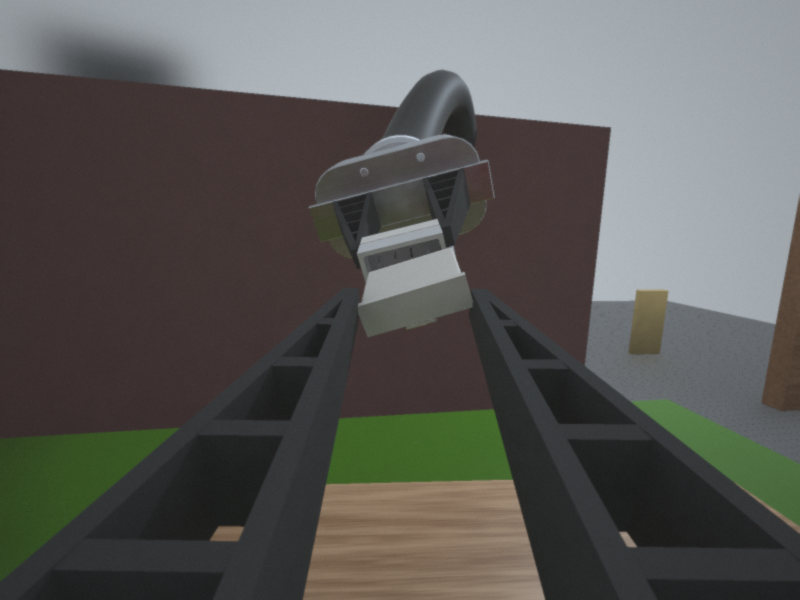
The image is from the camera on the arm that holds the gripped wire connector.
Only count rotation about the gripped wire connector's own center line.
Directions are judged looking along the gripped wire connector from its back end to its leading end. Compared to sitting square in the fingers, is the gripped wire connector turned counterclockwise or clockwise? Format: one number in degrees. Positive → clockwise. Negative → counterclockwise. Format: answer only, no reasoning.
-18
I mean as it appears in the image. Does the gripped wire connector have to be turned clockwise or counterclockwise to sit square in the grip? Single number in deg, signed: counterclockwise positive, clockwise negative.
-18
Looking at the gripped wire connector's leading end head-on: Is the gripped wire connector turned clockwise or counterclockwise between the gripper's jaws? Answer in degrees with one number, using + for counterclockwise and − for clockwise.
-18
